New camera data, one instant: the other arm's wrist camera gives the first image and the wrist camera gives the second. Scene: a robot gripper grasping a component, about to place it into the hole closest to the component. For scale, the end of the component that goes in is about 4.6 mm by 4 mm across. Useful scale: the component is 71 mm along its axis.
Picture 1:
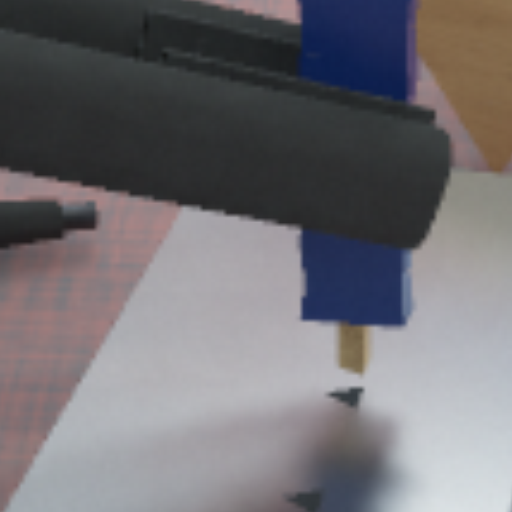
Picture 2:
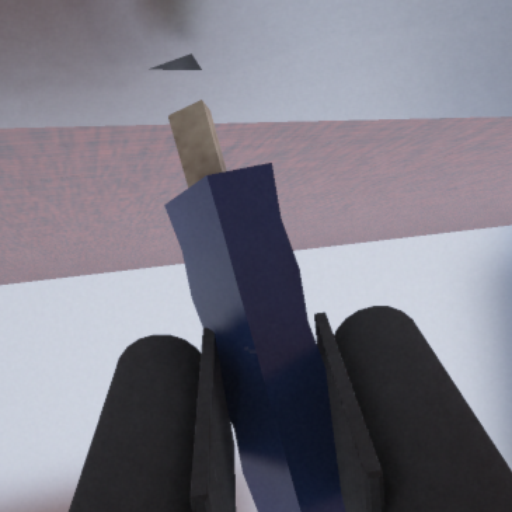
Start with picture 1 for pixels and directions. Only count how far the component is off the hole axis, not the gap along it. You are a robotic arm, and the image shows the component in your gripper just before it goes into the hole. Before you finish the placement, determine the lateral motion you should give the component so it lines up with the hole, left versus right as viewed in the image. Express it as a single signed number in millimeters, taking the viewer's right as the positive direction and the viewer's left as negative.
-1.0 mm
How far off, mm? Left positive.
-1.0 mm
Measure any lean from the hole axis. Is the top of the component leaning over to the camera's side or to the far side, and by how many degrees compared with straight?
To the far side, 8 degrees.
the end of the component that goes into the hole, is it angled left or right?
right
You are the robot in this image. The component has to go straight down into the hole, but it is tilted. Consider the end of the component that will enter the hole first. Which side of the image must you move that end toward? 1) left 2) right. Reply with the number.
1
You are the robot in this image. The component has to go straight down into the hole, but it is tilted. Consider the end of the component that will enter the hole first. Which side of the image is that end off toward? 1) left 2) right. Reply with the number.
2
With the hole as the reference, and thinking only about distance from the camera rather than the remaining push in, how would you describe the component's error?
Further from the camera than the target
